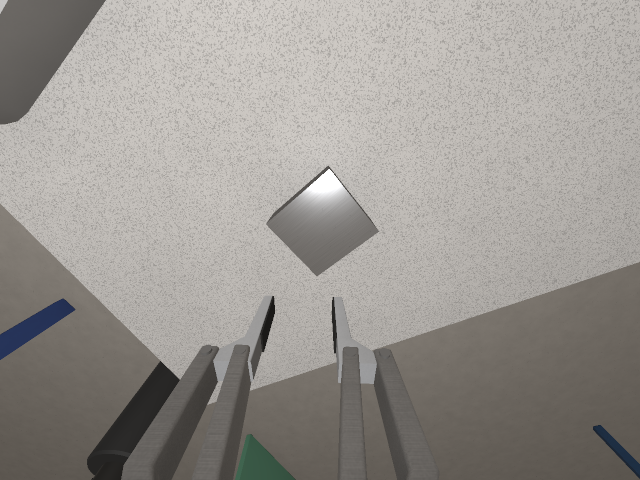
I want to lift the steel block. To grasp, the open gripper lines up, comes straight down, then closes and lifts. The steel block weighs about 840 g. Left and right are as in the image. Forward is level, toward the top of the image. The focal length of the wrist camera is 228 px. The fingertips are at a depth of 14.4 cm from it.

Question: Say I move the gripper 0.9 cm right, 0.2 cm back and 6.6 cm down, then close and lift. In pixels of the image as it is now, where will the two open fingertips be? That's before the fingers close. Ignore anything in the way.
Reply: (298, 258) and (338, 259)

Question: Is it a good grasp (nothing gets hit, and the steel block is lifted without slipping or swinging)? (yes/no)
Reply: no
